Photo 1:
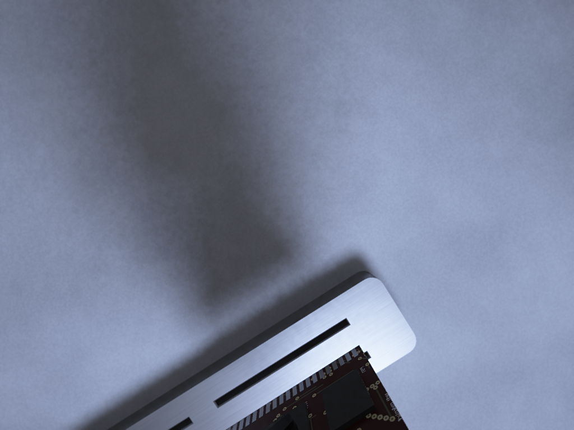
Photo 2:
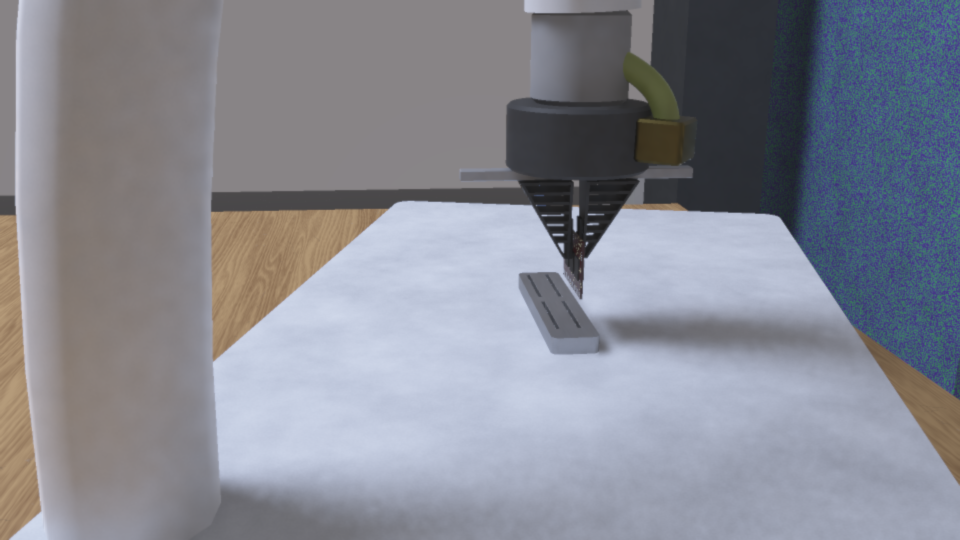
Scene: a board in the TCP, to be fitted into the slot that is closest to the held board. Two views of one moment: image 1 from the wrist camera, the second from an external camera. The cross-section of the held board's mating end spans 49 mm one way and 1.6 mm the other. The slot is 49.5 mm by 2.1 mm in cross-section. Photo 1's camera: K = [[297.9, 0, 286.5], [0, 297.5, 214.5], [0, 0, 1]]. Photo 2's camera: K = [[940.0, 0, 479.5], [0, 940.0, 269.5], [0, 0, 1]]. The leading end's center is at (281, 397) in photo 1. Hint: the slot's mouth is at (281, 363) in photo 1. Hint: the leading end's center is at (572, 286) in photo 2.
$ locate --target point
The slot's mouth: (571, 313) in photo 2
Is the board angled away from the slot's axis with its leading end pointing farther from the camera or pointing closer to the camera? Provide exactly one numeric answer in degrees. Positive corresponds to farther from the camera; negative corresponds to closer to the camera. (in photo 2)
0.6
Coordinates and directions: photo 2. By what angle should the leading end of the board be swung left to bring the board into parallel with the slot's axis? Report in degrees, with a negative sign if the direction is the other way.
-0.1
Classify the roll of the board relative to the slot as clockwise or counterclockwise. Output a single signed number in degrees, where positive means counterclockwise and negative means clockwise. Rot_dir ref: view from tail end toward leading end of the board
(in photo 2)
0.0
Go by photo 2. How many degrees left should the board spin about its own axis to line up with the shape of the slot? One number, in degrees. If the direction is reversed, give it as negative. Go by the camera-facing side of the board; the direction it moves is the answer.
0.0
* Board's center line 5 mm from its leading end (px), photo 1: (281, 410)
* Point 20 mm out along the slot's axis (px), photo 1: (281, 405)
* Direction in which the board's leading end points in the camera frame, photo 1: [-0.03, -0.03, 1.00]
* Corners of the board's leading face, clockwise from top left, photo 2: (563, 274), (565, 274), (582, 299), (579, 299)
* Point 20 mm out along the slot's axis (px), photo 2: (572, 281)
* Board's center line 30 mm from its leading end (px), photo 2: (574, 237)
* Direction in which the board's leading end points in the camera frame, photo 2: [-0.01, 0.96, 0.29]
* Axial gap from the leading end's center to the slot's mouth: 17.2 mm
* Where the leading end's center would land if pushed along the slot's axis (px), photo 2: (571, 313)
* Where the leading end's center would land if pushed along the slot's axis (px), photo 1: (281, 362)
